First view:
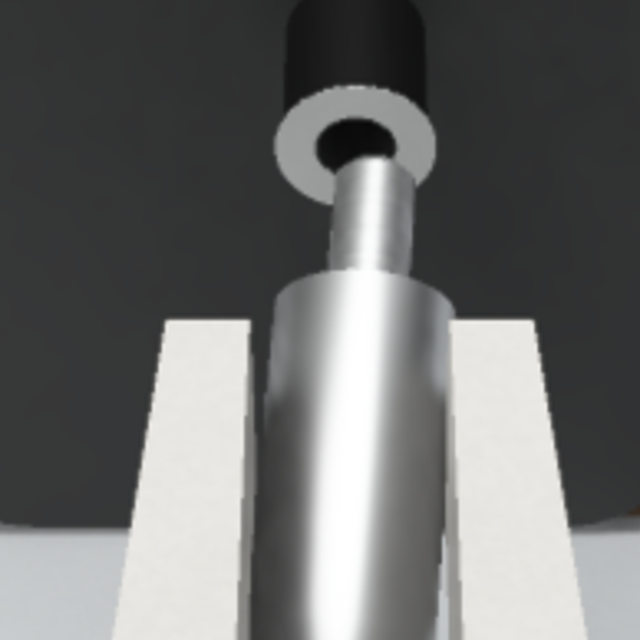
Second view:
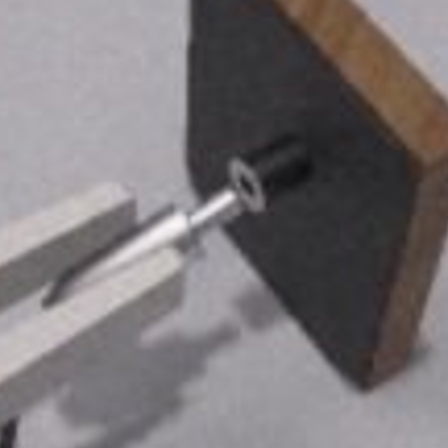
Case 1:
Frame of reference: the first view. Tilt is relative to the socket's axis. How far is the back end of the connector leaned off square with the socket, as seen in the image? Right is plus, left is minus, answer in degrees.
-4.3°

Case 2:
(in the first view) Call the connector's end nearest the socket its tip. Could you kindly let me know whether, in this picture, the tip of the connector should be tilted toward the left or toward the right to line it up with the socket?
The tip should be tilted toward the left.

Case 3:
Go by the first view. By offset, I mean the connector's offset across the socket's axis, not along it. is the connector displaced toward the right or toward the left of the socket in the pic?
toward the right

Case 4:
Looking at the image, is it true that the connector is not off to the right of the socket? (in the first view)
No

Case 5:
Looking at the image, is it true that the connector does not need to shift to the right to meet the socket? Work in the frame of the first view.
Yes

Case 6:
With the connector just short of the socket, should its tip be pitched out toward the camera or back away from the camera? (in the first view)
Back away from the camera
